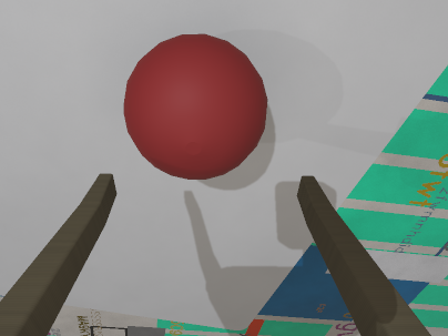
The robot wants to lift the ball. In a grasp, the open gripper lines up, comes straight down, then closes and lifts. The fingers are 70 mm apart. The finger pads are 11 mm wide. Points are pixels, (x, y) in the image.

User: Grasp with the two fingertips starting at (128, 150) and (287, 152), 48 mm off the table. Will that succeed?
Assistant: No.
